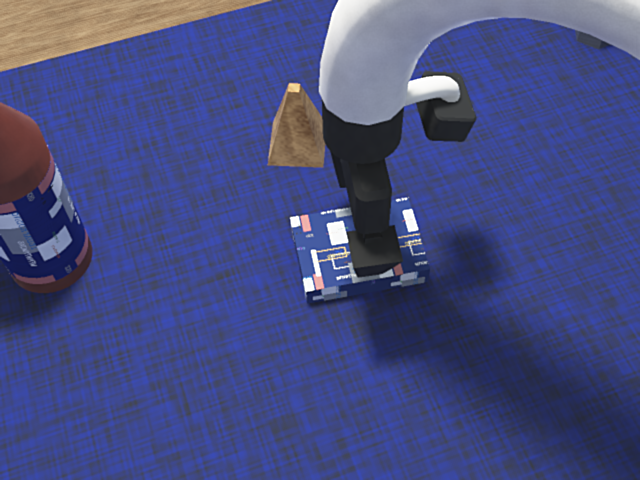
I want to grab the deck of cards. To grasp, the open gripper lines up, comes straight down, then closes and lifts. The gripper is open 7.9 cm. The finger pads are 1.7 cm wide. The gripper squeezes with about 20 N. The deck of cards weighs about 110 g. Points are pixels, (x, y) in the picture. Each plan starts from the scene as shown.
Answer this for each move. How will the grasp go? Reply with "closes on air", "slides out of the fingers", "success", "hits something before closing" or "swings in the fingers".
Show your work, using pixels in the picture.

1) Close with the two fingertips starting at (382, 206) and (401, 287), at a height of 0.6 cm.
Way in: clear.
The fingers overlap it by 1.3 cm from their tips.
Width at the pads: 7.0 cm
Once gripped, the pads press on it head-on.
Weight: about 110 g
Center of mass: (358, 249), 2.8 cm horizontally from the middle of where it's gripped
The pads can hold that.
Answer: success

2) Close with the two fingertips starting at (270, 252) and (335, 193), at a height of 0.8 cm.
Way in: clear.
The fingers overlap it by 1.2 cm from their tips.
They meet a corner or a slope.
That's too steep for friction to hold.
Answer: slides out of the fingers

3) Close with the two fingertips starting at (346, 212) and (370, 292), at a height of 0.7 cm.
Way in: clear.
The fingers overlap it by 1.3 cm from their tips.
Width at the pads: 7.0 cm
Once gripped, the pads press on it head-on.
Weight: about 110 g
Center of mass: (358, 249), 0.0 cm horizontally from the middle of where it's gripped
The pads can hold that.
Answer: success

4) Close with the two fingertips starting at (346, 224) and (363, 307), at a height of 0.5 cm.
Way in: a finger hits the deck of cards at (338, 216).
Answer: hits something before closing
